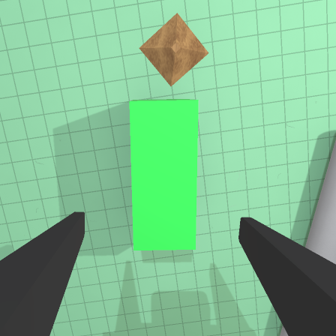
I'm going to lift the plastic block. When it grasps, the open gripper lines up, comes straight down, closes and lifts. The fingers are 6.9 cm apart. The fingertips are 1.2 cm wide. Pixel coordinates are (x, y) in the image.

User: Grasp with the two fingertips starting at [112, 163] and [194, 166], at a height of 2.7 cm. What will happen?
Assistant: It's held firmly, and lifts cleanly.
